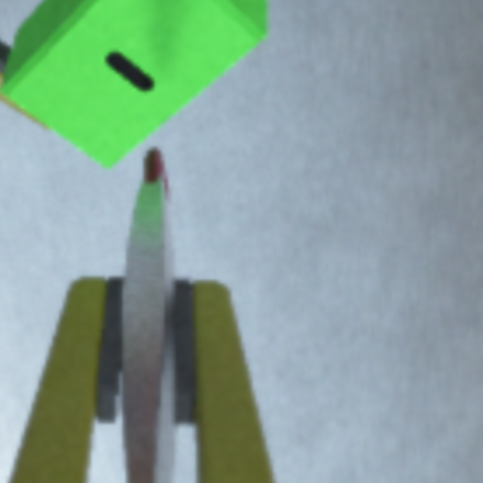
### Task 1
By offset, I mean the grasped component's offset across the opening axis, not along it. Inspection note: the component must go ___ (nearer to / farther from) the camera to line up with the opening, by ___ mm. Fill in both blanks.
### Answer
Nearer to, 5 mm
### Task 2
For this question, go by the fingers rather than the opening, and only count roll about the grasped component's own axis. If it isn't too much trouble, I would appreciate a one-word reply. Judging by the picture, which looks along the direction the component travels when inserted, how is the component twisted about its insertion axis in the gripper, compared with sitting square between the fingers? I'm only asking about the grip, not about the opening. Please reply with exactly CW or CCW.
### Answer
CCW
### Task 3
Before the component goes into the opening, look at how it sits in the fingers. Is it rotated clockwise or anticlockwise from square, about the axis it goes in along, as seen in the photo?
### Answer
It's rotated anticlockwise from square.
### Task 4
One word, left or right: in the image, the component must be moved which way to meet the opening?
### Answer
left
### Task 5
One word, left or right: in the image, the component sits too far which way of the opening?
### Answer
right
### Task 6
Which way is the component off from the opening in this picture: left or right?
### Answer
right
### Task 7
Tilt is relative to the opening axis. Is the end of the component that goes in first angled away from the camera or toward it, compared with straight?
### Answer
away
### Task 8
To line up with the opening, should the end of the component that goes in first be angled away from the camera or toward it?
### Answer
toward
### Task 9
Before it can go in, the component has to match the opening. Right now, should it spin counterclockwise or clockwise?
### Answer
counterclockwise
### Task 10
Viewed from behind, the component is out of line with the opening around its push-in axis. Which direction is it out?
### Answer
Clockwise
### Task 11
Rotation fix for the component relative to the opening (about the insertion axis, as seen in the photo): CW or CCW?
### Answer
CCW
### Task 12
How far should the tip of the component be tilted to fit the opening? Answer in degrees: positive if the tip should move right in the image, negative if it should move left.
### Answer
+3°
